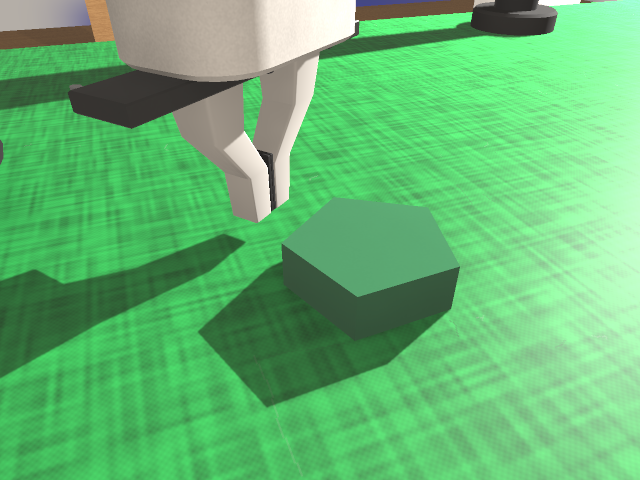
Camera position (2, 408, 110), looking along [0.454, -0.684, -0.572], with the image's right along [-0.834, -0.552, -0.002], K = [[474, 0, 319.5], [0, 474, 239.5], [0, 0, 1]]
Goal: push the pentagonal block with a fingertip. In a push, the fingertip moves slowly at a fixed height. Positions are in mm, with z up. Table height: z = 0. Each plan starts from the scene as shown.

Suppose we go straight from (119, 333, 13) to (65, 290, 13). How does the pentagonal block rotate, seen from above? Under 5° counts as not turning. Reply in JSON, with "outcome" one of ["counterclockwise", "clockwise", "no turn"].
{"outcome": "no turn"}

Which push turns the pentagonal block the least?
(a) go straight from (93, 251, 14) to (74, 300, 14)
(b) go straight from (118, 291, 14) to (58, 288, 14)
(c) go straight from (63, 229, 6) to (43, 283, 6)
(b)

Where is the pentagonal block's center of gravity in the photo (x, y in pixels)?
(369, 259)
